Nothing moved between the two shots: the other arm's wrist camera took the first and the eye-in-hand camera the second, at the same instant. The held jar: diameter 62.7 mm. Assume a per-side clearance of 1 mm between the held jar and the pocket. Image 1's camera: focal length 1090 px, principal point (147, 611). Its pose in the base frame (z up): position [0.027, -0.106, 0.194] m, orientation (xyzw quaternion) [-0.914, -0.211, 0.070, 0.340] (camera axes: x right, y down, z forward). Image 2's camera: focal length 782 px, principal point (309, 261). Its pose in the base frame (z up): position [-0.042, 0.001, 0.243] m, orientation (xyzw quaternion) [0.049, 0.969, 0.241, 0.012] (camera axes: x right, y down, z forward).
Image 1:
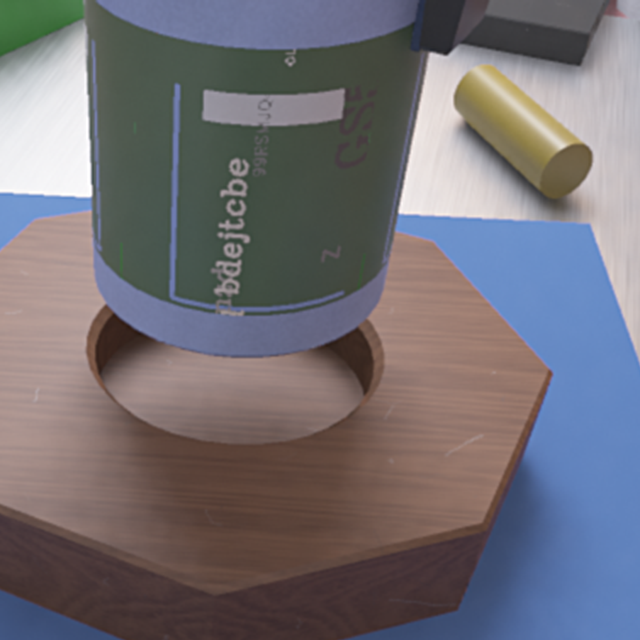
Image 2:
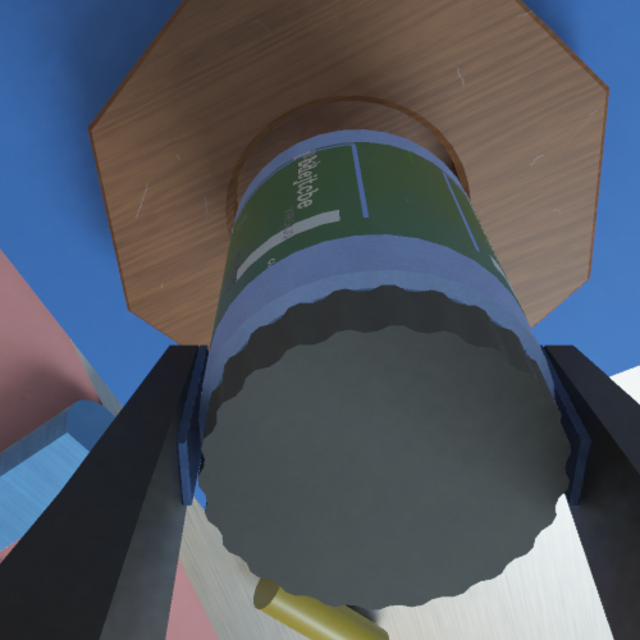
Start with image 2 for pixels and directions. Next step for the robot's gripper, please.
It's lined up and straight, so slide it straight in.
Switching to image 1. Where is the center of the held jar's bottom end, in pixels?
(238, 276)
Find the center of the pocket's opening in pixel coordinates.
(234, 345)
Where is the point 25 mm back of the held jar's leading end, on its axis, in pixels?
(246, 166)
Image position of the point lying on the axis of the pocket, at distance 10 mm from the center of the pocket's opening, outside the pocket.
(238, 308)
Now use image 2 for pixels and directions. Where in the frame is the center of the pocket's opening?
(347, 215)
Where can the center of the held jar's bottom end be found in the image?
(353, 243)
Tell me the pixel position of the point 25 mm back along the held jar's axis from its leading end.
(359, 290)
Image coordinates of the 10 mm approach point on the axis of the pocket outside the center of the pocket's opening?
(349, 231)
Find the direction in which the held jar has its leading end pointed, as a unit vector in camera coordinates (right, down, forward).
[-0.01, -0.46, 0.89]
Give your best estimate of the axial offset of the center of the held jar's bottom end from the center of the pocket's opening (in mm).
18.3
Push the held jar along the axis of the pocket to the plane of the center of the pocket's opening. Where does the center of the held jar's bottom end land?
(349, 214)
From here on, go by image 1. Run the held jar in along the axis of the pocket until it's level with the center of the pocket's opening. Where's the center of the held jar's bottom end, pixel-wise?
(231, 346)
